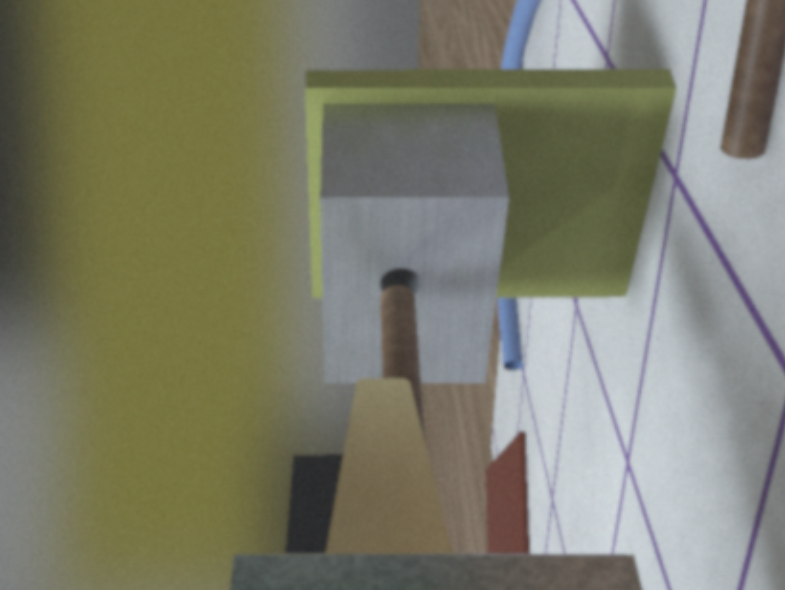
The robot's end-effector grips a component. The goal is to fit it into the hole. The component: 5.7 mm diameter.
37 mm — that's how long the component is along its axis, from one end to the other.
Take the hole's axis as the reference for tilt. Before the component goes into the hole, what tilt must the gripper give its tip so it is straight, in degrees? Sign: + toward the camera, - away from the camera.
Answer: +6°
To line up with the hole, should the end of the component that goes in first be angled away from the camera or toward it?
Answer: toward
